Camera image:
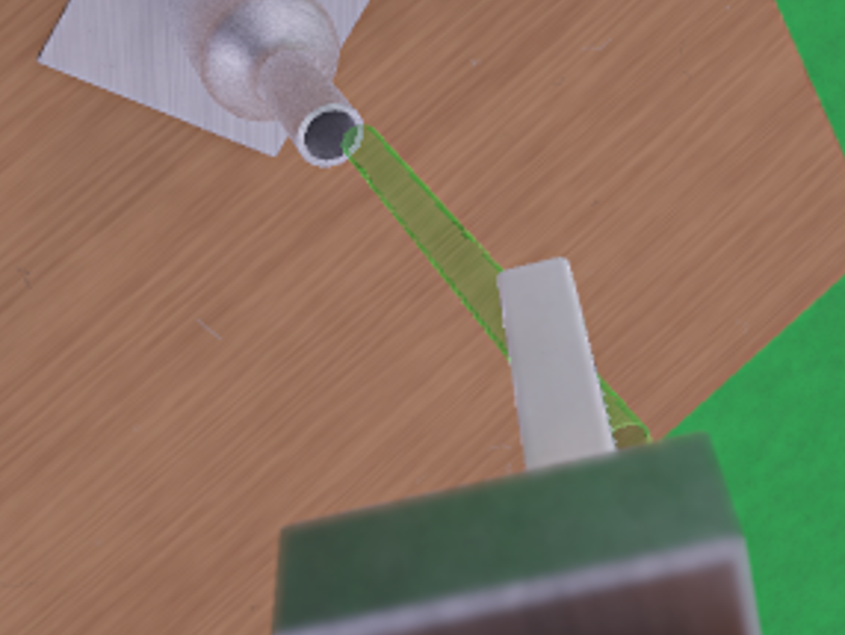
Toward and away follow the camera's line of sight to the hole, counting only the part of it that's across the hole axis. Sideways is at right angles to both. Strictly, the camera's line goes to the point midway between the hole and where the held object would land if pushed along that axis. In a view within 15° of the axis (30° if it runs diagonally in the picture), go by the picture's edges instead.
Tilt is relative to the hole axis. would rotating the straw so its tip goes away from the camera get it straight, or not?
no

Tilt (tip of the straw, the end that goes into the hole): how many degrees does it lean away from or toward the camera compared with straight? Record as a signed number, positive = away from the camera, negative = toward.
5°

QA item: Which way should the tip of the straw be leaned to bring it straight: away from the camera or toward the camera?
The tip should be leaned 5° toward the camera.

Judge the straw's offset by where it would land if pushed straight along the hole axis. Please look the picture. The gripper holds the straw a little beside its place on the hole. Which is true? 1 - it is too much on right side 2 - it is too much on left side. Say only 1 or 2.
1

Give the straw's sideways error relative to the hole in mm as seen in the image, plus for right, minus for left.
+3.9 mm
